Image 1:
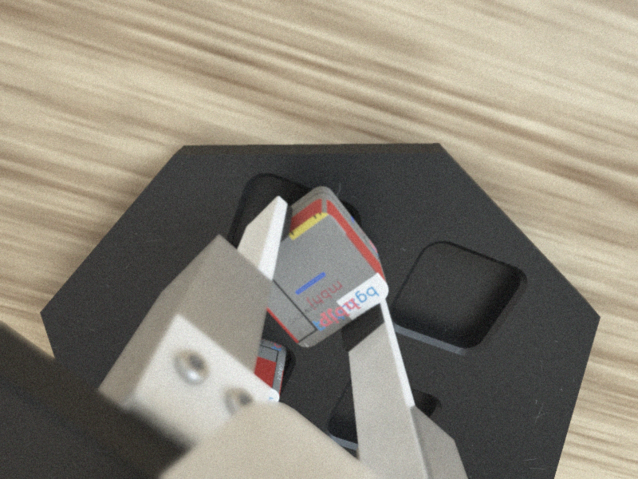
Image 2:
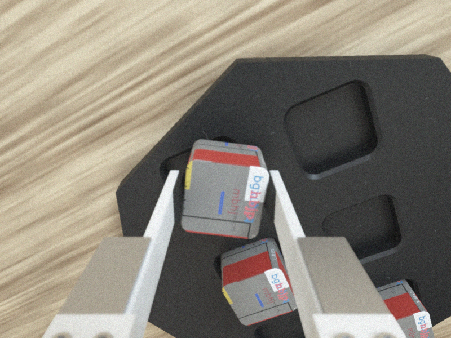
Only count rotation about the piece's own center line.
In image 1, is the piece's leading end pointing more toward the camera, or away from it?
Away
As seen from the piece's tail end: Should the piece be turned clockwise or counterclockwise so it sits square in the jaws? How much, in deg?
Counterclockwise, 8°
